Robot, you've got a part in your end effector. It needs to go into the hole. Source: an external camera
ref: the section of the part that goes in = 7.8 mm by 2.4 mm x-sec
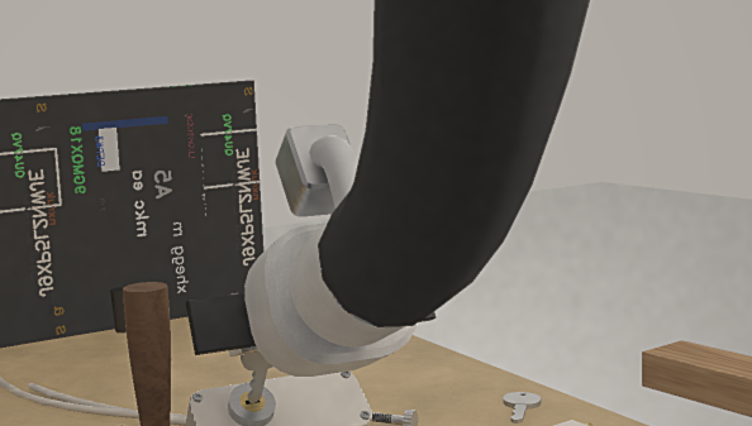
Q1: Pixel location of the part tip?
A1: x=252, y=401
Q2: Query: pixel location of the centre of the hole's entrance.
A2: x=252, y=401
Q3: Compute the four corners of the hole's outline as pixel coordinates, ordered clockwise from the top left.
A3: x=244, y=400, x=258, y=398, x=260, y=402, x=246, y=404
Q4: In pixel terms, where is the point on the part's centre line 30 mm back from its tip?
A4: x=260, y=365
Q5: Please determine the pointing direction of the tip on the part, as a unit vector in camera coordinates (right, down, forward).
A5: [-0.12, 0.74, 0.66]
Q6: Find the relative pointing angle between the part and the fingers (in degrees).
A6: 30°
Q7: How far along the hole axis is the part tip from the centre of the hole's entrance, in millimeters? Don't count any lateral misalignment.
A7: 0.2 mm
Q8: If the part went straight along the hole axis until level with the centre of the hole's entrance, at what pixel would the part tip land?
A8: x=252, y=401
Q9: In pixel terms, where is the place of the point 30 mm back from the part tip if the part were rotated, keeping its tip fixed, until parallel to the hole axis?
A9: x=261, y=365
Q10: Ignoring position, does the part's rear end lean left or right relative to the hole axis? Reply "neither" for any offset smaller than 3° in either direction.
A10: neither
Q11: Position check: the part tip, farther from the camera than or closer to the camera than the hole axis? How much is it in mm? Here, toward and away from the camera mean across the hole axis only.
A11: 0.0 mm
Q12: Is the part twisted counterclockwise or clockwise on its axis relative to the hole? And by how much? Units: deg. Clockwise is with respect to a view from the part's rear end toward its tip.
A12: 0°
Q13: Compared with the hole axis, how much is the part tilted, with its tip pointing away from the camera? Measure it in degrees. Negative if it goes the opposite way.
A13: 0
